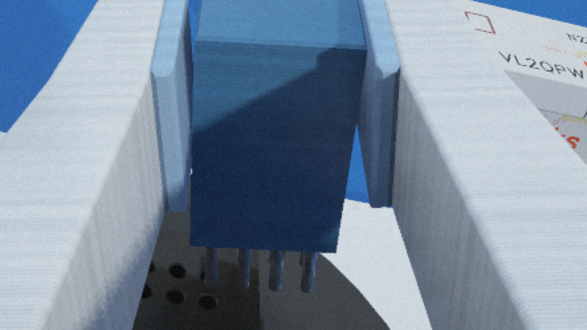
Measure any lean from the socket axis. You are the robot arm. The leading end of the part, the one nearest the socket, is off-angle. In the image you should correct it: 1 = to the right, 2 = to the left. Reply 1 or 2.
2

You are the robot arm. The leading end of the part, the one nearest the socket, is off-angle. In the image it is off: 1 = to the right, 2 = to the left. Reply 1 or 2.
1

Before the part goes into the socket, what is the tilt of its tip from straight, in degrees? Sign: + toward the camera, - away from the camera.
-3°

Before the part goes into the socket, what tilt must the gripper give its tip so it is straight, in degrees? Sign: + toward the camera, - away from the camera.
+3°

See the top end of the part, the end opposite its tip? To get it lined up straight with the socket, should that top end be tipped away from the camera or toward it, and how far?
Away from the camera, 3 degrees.

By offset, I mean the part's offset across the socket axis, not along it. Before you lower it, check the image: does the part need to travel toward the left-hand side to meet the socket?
Yes

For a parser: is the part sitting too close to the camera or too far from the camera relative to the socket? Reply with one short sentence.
It is too far from the camera.

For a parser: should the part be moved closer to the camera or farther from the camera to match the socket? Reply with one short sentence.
It should be moved closer to the camera.

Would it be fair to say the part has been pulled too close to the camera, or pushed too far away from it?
pushed
